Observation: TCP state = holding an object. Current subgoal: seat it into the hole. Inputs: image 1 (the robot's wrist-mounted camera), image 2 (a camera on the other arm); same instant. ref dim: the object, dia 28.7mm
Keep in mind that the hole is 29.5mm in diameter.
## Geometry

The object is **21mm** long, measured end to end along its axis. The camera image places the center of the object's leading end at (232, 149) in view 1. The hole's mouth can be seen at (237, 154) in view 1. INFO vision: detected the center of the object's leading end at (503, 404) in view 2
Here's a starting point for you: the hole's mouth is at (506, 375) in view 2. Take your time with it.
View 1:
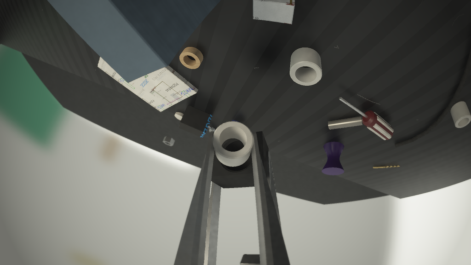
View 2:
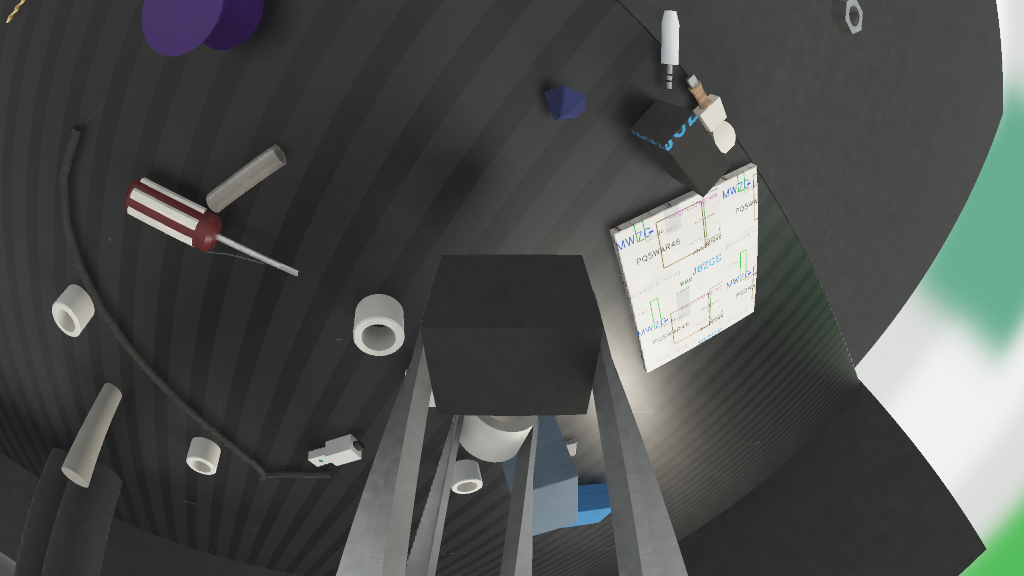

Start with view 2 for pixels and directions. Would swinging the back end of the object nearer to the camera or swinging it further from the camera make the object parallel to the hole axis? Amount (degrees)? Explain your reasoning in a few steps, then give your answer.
Leading end at (503, 404)
20 mm back along its center line: (489, 434)
If it were straight, that would be at (504, 433)
The difference has a component of 3.0 px nearer to the camera
At about 1.85 px/mm, that's 3.0 / 1.85 = 1.6 mm
Its back end leans asin(1.6 / 20) = 5° that way, so its leading end points further from the camera
Final answer: Further, 5°
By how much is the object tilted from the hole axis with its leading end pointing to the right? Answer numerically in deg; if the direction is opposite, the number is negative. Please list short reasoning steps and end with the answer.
Leading end at (503, 404)
20 mm back along its center line: (489, 434)
If it were straight, that would be at (504, 433)
The difference has a component of 15.1 px to the left
At about 2.32 px/mm, that's 15.1 / 2.32 = 6.5 mm
Its back end leans asin(6.5 / 20) = 19° that way, so its leading end points to the right
Final answer: 19
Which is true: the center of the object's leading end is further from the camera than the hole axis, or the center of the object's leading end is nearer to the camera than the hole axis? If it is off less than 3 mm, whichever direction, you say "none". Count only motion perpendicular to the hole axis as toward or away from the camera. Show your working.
View 2: leading end at (503, 404), hole at (506, 375)
View 1: leading end at (232, 149), hole at (237, 154)
Let g be the gap along the axis, d the offset away from view 2's camera, and s the offset to the right in view 2
s ≈ -1.2 mm
In view 2 it looks 11.5 mm out along the axis: 0.69 g - 0.72 d = 11.5
In view 1 it looks 5.3 mm out along the axis: 0.49 g + 0.7 d + 0.52 s = 5.3
Solving: g = 14.7 mm, d = -1.9 mm
Final answer: none
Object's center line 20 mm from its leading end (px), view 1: (232, 139)
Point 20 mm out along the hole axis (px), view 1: (229, 144)
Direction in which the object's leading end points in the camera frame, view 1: [-0.02, 0.42, 0.91]
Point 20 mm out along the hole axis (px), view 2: (506, 409)
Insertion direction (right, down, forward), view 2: [0.00, -0.83, -0.55]
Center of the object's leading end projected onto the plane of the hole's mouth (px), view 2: (503, 379)
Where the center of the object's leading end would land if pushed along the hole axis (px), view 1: (238, 156)
